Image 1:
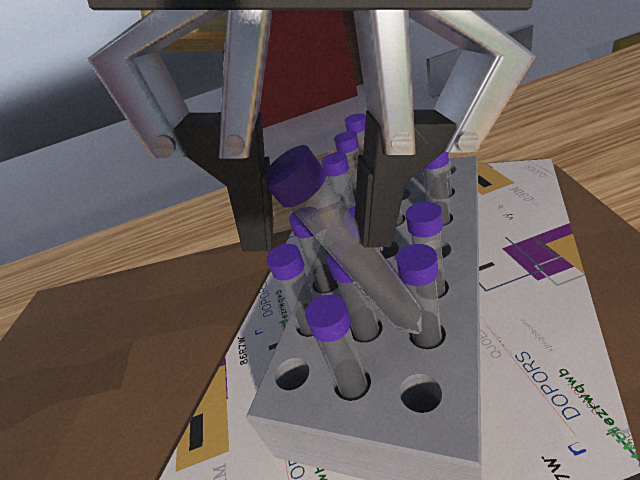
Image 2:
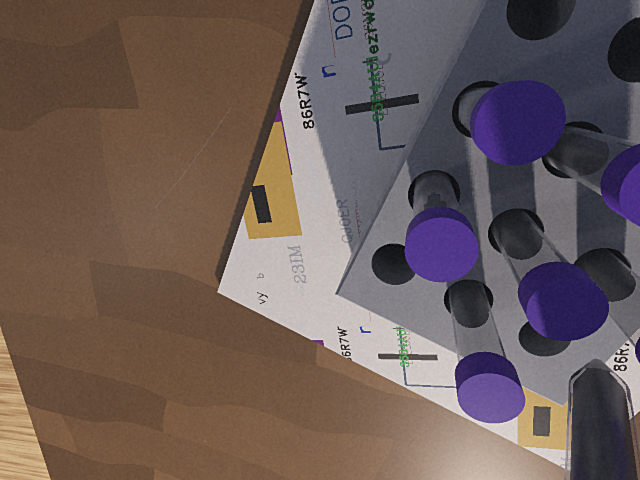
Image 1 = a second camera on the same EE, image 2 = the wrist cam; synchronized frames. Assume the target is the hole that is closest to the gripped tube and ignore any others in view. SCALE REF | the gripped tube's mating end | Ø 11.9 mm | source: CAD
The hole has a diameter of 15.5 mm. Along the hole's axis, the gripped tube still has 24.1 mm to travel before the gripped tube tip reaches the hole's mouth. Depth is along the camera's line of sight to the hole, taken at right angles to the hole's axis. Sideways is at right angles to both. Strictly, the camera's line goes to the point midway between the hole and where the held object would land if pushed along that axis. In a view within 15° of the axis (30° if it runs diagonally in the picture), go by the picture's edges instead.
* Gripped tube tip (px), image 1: (417, 330)
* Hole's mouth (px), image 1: (420, 392)
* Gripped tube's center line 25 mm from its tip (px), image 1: (386, 291)
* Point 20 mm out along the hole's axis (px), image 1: (414, 362)
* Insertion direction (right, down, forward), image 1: [0.25, 0.77, 0.59]
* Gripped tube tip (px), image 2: (597, 363)
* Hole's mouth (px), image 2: (544, 336)
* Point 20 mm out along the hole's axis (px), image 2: (565, 379)
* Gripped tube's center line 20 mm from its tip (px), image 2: (600, 417)
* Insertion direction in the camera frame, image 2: [0.25, -0.35, 0.90]
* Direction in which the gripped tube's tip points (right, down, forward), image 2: [0.54, -0.32, 0.78]
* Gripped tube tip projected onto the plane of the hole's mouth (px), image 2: (565, 313)
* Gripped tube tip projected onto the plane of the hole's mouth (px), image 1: (423, 368)
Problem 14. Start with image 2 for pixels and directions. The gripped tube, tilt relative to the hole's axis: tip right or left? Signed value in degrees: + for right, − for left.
15.8
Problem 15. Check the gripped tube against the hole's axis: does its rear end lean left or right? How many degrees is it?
15.8° left
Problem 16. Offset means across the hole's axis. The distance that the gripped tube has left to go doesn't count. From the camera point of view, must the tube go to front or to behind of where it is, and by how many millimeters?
To behind, 5.5 mm
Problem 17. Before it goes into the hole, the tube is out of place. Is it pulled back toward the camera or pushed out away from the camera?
Pulled back
